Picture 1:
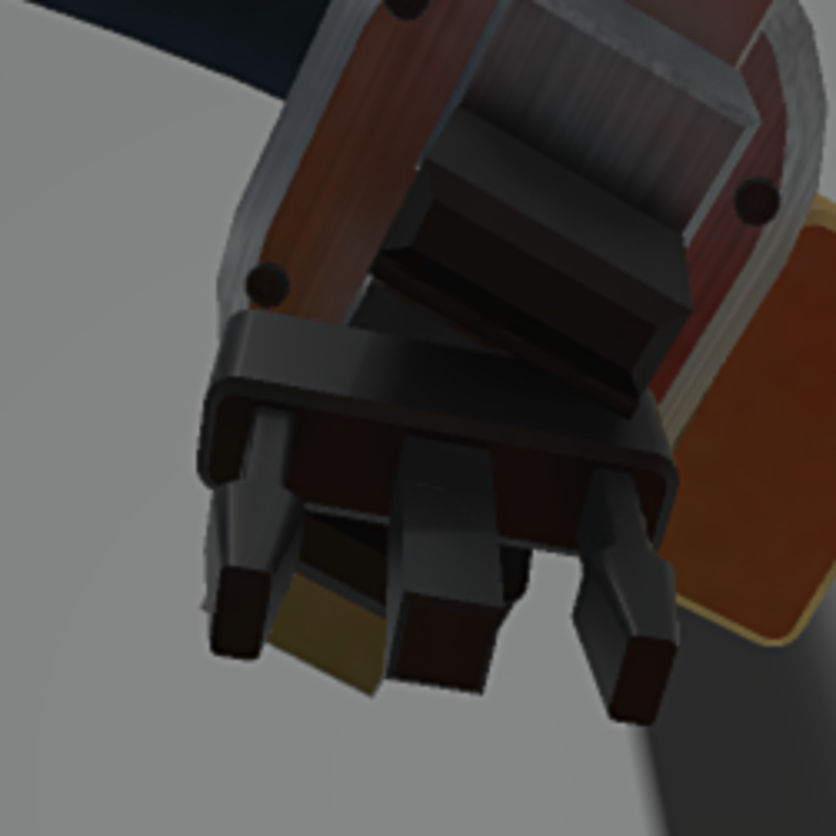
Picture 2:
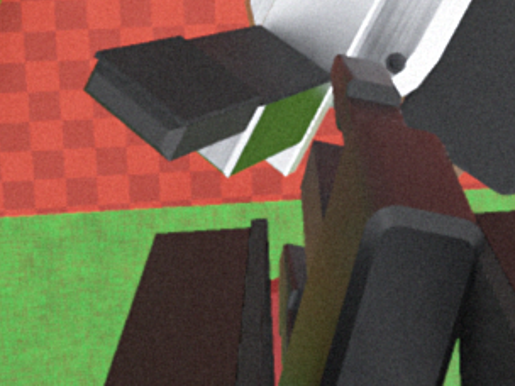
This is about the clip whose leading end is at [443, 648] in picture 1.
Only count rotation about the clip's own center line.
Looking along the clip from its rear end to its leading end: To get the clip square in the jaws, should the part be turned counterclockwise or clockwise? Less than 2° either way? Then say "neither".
Counterclockwise
